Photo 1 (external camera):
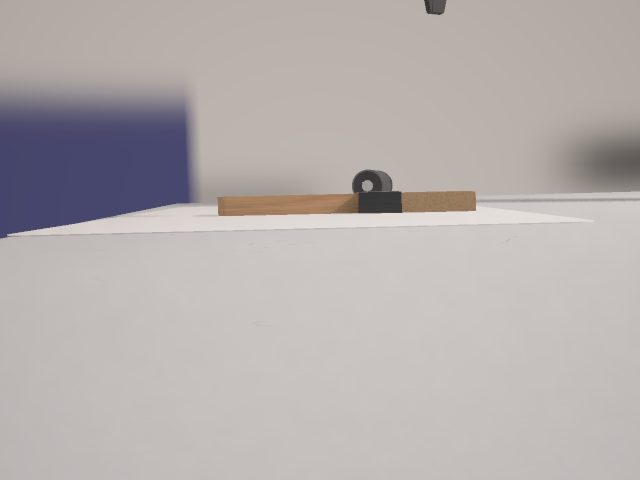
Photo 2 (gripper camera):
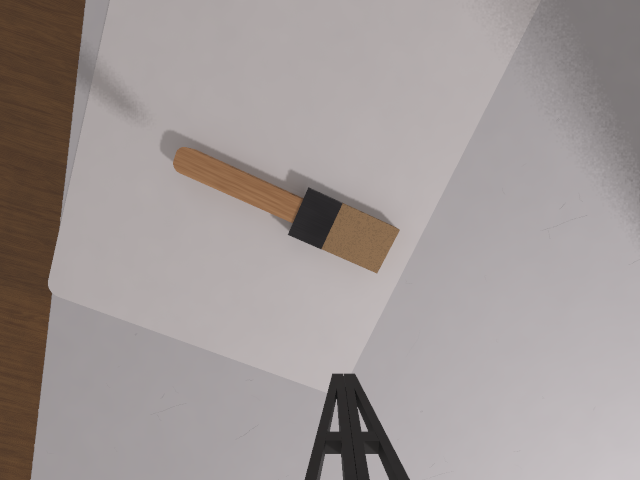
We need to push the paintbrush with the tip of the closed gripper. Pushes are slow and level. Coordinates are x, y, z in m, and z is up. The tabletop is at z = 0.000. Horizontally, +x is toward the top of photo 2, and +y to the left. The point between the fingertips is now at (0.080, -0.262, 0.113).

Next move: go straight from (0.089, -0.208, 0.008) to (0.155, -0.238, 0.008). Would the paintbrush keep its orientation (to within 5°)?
No.
